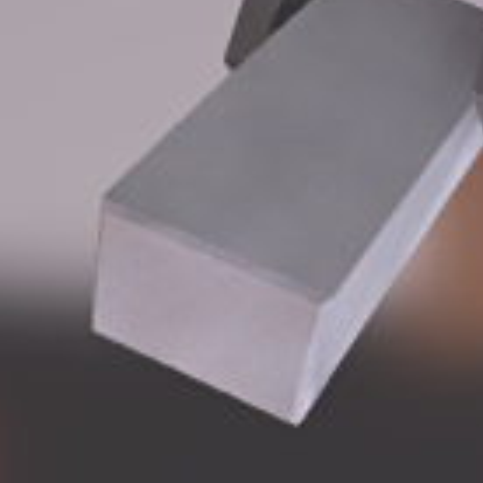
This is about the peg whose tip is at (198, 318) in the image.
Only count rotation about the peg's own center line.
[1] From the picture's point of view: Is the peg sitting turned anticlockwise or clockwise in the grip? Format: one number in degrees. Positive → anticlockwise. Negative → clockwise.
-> -16

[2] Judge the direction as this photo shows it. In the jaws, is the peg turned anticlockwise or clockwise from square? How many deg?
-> clockwise, 16°

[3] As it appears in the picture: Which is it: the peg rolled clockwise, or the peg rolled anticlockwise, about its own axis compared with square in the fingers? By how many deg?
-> clockwise, 16°

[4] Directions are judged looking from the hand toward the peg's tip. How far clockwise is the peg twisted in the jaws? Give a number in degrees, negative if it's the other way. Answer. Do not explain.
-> -16
